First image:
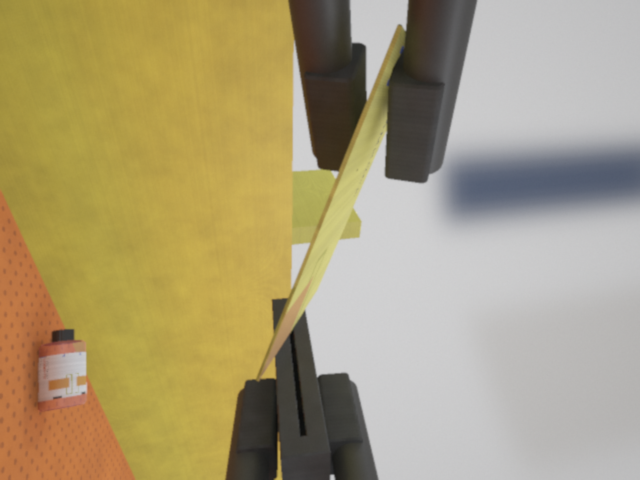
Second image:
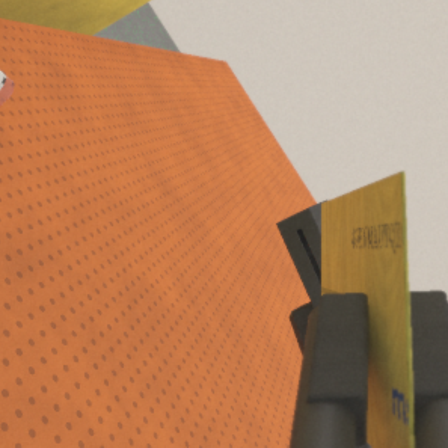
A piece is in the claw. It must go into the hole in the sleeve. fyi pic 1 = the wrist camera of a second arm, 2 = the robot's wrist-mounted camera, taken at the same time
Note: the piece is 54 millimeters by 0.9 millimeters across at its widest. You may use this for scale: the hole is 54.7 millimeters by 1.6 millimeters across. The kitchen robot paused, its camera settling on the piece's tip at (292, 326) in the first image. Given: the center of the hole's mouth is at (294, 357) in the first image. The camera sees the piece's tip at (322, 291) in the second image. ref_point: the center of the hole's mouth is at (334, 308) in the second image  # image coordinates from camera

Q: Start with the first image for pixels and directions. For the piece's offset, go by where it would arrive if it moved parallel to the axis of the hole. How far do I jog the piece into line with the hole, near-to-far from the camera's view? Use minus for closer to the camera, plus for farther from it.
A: -7 mm
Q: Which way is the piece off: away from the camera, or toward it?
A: away
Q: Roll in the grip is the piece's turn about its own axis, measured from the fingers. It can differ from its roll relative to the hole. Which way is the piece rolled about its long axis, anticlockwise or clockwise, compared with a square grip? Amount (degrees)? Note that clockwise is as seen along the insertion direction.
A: anticlockwise, 1°
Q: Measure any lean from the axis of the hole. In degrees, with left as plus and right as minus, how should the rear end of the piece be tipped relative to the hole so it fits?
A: +21°
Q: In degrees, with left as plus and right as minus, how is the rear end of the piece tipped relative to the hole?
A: -21°
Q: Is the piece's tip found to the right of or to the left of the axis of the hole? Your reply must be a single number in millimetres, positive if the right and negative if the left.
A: 0
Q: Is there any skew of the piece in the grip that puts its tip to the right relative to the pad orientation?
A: no
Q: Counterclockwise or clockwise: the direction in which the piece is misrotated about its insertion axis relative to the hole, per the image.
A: clockwise
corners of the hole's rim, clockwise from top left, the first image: (286, 306), (290, 306), (306, 432), (299, 433)
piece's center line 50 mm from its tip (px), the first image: (352, 184)
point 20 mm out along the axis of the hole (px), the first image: (291, 304)
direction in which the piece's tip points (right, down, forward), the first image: [-0.35, 0.85, 0.40]
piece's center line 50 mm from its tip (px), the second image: (360, 305)
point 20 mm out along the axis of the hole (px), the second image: (324, 325)
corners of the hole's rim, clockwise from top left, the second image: (297, 233), (301, 231), (372, 387), (368, 389)
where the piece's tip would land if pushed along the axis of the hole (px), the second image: (325, 287)
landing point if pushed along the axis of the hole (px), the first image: (292, 342)
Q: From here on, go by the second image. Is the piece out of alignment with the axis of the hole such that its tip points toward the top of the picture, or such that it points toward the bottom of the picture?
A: down
